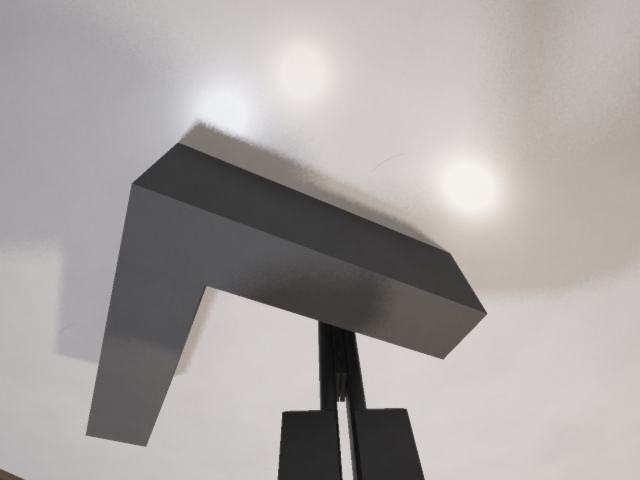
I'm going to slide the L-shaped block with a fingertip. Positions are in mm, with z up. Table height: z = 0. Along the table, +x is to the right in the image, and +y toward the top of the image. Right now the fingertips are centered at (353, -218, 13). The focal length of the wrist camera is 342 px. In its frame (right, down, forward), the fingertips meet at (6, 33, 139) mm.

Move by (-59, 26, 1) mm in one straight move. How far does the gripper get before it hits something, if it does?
About 45 mm

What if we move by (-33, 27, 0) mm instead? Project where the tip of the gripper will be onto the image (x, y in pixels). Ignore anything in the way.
(245, 270)

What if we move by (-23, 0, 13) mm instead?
(274, 348)

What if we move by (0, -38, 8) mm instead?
(334, 396)
